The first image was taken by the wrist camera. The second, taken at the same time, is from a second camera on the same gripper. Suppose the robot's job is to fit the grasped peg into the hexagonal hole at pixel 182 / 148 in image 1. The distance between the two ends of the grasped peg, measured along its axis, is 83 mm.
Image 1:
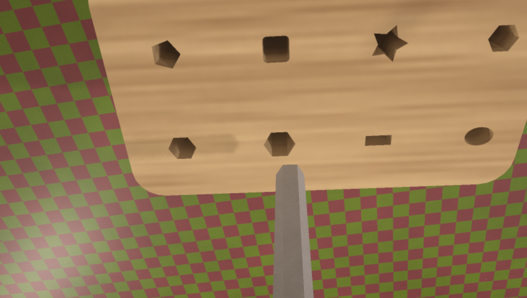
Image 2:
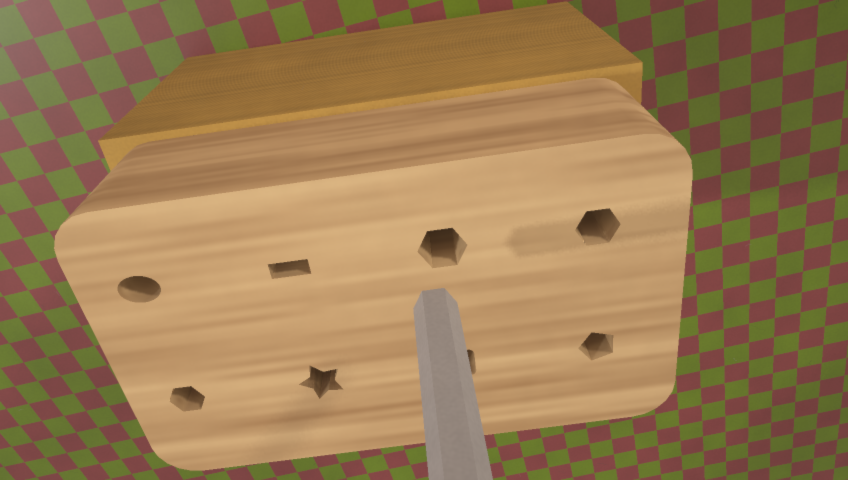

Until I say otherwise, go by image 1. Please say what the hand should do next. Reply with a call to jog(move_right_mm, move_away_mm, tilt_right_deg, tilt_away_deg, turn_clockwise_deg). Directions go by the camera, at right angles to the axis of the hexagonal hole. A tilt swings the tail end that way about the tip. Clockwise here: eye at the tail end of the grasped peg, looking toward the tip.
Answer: jog(-37.7, 8.8, 1, -2, -1)
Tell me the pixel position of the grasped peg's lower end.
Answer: (290, 174)
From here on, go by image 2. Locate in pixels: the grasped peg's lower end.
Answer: (435, 305)
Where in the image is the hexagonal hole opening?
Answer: (597, 227)
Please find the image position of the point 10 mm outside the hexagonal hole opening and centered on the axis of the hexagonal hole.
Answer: (610, 249)
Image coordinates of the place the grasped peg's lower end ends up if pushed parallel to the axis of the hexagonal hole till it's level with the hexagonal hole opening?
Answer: (430, 252)
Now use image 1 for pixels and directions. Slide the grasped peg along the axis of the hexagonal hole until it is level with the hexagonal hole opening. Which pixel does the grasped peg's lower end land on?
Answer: (287, 142)
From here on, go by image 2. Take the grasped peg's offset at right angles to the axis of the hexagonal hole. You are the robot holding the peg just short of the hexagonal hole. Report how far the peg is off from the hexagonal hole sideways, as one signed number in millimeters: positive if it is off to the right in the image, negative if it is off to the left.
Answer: -38.1 mm
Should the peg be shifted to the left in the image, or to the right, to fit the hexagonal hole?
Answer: It should be shifted to the right.
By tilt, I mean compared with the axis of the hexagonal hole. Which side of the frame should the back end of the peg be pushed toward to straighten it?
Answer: Left
